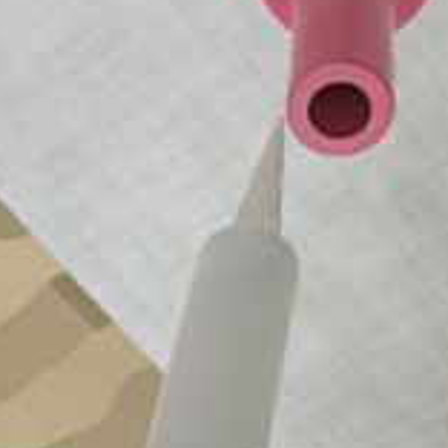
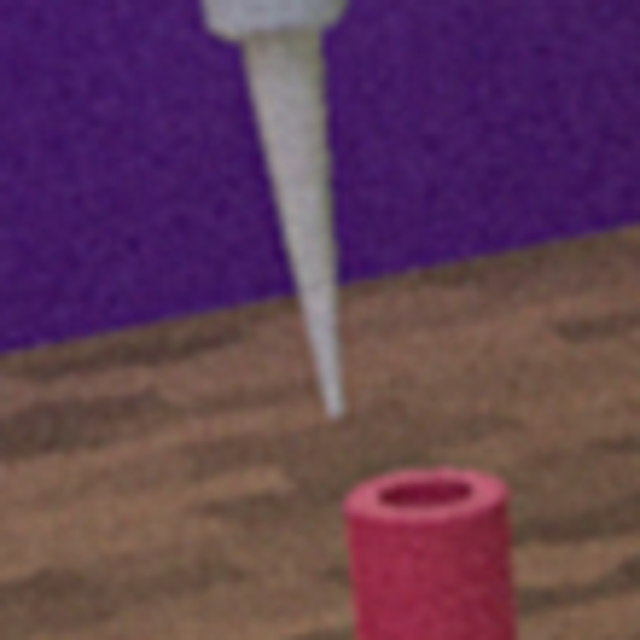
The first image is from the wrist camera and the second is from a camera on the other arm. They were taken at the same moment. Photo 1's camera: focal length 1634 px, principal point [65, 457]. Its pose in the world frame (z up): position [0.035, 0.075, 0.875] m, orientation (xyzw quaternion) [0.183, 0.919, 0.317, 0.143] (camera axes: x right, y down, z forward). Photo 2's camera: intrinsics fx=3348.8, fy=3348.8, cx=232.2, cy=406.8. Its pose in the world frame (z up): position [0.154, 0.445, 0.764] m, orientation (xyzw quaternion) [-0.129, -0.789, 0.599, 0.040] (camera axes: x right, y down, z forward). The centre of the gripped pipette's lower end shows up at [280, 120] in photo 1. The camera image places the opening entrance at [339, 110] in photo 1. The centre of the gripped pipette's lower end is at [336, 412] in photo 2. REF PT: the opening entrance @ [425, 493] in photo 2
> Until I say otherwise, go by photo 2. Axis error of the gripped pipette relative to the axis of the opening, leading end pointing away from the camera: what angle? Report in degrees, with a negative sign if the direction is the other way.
0

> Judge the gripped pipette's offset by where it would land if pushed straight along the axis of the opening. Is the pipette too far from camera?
Yes

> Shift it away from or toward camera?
Toward

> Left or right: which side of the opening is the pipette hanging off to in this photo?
left

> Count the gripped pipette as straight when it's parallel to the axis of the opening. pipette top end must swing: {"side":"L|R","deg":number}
{"side":"R","deg":3}

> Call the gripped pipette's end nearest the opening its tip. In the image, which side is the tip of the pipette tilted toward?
Right
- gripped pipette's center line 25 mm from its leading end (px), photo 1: [258, 219]
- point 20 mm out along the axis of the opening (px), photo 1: [336, 186]
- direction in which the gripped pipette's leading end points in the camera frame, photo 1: [0.21, -0.63, 0.75]
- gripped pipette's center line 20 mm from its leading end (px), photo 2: [303, 194]
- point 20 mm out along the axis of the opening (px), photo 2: [408, 275]
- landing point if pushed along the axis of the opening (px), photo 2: [342, 489]
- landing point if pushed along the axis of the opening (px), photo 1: [283, 94]

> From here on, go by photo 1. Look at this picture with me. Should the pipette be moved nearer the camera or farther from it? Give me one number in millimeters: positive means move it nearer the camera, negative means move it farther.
-2.1 mm

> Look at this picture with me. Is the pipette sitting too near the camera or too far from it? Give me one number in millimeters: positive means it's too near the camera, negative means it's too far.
+2.1 mm

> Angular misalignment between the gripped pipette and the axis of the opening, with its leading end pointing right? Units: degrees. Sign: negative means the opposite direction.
+3
